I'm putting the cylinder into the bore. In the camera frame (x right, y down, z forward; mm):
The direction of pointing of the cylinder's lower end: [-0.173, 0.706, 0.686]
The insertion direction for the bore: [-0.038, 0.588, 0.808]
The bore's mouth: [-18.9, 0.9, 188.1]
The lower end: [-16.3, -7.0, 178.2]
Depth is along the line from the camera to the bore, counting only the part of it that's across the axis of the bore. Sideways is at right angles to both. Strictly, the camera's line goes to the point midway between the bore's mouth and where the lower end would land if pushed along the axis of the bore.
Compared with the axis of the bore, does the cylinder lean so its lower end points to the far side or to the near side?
near side
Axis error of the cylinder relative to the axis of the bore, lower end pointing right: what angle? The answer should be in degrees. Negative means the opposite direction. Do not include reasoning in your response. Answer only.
-9
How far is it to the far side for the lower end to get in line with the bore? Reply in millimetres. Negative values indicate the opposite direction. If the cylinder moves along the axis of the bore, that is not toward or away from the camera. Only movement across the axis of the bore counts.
0
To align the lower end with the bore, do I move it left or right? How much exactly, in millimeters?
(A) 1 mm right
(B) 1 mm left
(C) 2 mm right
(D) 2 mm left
D
